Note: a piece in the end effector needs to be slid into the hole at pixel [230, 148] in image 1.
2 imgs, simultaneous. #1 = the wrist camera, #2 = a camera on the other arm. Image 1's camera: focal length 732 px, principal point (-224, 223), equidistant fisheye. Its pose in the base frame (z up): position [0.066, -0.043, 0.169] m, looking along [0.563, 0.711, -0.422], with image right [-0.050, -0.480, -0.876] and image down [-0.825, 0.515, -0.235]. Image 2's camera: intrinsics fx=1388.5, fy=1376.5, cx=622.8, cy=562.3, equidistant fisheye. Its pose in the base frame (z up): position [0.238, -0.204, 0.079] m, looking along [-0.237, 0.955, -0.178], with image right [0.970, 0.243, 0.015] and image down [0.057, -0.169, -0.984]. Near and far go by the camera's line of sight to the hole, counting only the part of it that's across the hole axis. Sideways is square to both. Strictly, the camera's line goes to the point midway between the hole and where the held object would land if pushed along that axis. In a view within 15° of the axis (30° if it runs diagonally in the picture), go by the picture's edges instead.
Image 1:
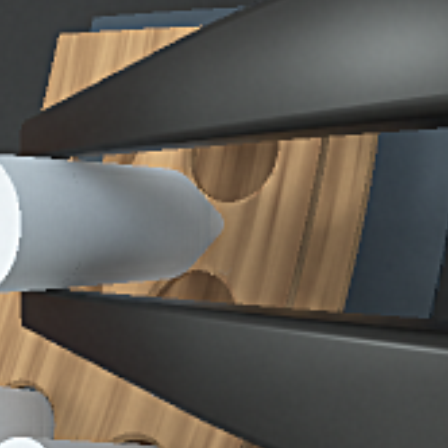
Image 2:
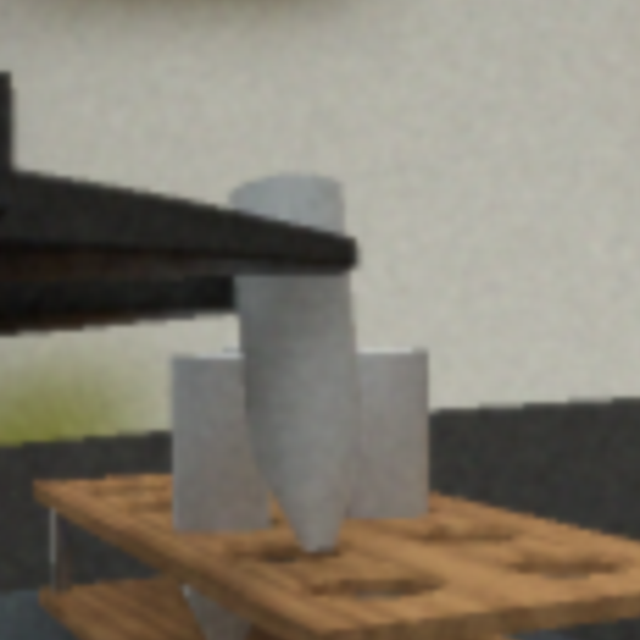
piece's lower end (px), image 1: (213, 223)
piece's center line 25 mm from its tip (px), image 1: (140, 223)
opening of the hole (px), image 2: (370, 583)
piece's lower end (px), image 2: (319, 550)
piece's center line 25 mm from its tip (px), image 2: (304, 407)
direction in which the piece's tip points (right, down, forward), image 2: [0.12, 0.99, -0.02]
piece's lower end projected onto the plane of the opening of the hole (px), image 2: (320, 568)
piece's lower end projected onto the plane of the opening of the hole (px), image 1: (220, 227)

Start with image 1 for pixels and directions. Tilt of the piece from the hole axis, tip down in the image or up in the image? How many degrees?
13° up

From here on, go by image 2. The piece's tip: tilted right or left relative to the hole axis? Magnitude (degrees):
5° right

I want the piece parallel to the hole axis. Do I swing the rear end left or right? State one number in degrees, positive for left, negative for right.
-5
